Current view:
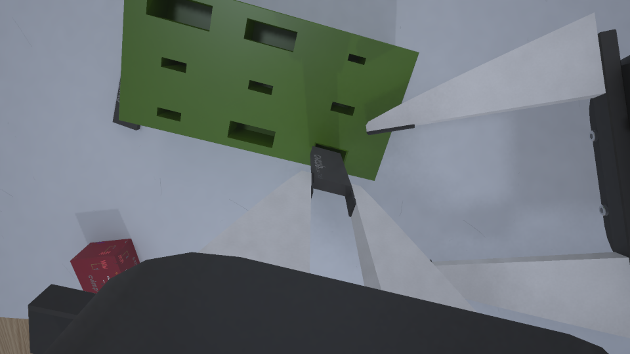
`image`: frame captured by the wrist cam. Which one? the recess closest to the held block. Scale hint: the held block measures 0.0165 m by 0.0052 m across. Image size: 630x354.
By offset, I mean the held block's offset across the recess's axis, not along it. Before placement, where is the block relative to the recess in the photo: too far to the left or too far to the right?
It's too far to the left.
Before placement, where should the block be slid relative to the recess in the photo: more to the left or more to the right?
It should be slid more to the right.
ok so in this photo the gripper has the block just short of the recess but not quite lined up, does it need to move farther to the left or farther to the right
farther to the right
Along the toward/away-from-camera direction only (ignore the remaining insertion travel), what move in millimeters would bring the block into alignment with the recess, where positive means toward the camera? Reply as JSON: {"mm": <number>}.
{"mm": -1}
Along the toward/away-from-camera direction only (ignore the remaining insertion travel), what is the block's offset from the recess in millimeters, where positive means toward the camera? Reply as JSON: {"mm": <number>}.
{"mm": 1}
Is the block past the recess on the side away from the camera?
No
